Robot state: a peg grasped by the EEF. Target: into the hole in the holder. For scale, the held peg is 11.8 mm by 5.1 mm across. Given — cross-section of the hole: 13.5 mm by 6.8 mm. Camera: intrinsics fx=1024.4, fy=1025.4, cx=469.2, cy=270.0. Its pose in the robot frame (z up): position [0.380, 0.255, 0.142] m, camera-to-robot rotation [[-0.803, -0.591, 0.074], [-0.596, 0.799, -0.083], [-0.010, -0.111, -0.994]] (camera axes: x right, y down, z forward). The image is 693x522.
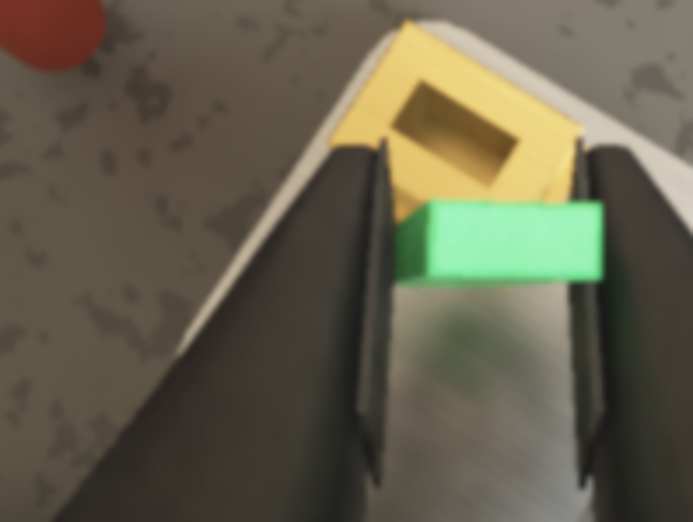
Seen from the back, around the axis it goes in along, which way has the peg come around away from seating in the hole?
Counterclockwise
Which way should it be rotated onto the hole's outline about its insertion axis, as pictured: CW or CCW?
CW
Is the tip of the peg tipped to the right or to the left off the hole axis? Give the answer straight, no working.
Left
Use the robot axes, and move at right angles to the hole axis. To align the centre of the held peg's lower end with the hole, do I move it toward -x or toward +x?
+x
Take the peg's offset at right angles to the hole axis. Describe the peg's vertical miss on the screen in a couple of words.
Too far down
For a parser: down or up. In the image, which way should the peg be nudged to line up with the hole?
up
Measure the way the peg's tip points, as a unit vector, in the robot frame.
[0.20, 0.05, -0.98]
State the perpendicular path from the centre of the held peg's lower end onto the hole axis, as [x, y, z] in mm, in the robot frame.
[8.0, -13.4, 0.0]
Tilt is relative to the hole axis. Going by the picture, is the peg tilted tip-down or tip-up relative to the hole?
tip-up
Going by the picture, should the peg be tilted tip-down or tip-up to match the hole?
tip-down
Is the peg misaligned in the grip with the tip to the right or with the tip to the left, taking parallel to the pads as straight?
Left
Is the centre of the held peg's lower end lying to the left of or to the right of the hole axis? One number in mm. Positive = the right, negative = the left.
-1.5
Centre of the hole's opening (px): (454, 133)
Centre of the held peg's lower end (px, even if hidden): (437, 262)
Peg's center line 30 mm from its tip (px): (498, 244)
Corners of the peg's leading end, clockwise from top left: (384, 239), (490, 242), (489, 283), (383, 281)
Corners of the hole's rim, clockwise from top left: (420, 77), (521, 139), (489, 190), (388, 127)
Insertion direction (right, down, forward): [0.01, 0.11, 0.99]
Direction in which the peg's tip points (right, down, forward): [-0.18, 0.04, 0.98]
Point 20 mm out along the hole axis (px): (449, 80)
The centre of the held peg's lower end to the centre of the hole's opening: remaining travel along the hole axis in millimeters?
Can't tell exactly when looking along the axis: roughly 0 to 12 mm. A look from the side would settle it.
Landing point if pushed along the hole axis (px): (440, 271)
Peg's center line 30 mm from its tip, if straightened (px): (420, 212)
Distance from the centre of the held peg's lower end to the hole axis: 15.6 mm
